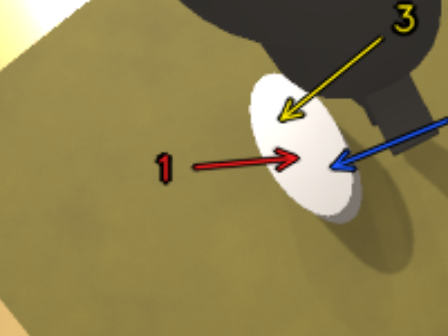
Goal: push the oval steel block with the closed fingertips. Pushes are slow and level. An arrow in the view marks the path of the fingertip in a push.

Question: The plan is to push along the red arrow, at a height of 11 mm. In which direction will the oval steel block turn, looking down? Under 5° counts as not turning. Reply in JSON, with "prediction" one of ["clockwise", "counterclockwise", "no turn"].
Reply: {"prediction": "no turn"}

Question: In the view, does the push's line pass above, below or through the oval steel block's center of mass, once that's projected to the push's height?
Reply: Through it

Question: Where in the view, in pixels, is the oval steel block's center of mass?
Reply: (309, 152)

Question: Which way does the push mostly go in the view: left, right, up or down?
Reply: right

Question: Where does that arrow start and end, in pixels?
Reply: From (195, 167) to (295, 158)
